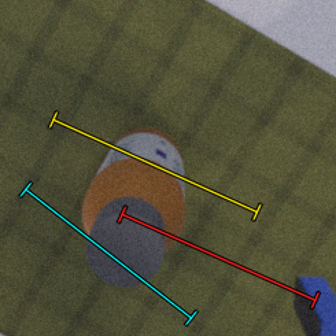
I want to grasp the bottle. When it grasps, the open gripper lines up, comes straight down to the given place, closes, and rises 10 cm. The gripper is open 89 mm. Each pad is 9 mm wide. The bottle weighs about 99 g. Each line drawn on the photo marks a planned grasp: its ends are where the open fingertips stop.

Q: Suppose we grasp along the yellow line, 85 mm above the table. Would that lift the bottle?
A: No
